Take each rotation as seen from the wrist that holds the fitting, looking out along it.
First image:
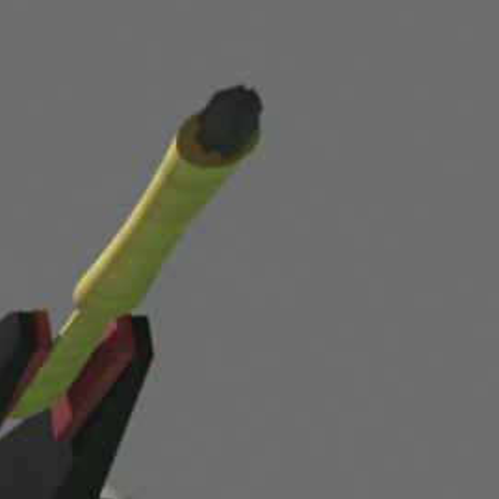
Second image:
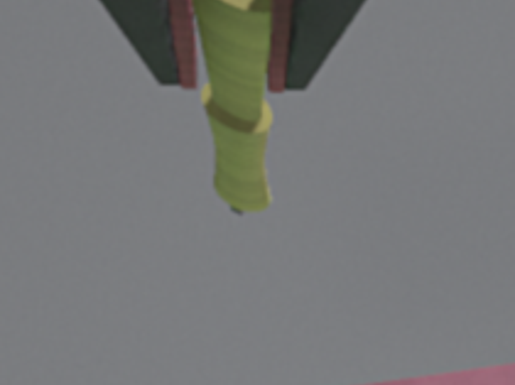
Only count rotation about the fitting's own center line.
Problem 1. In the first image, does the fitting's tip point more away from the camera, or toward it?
toward
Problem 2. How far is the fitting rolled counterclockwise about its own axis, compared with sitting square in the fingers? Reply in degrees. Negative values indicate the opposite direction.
-27
